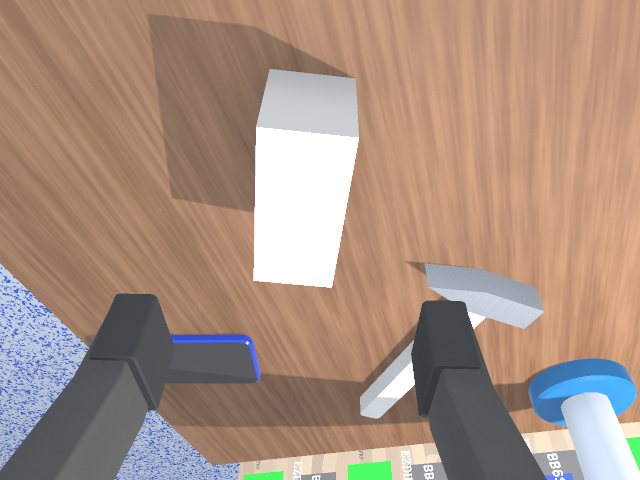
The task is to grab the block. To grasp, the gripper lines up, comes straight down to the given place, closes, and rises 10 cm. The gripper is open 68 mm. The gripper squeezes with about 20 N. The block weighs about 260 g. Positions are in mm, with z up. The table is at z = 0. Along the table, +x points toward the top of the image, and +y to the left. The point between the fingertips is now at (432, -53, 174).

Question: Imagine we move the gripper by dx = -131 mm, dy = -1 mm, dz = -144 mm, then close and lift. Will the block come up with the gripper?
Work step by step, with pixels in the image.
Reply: Open fingertips: (265, 269) and (367, 271)
Their height above the table: 30 mm
Way in: clear.
Between the pads: nothing. They close 7 mm to the side of it.
Answer: No
